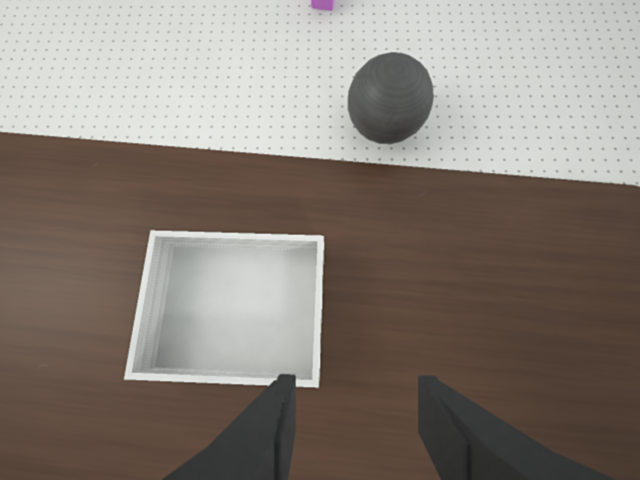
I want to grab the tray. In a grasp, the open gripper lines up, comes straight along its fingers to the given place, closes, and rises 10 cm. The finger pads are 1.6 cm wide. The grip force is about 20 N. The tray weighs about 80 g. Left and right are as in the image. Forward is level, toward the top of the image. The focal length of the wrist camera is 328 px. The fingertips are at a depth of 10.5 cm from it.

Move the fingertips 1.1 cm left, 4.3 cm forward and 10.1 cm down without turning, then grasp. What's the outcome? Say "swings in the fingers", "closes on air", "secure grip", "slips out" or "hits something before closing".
closes on air

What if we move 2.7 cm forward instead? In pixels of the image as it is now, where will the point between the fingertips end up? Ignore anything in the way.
(354, 316)

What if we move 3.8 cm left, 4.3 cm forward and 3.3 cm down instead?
(263, 283)
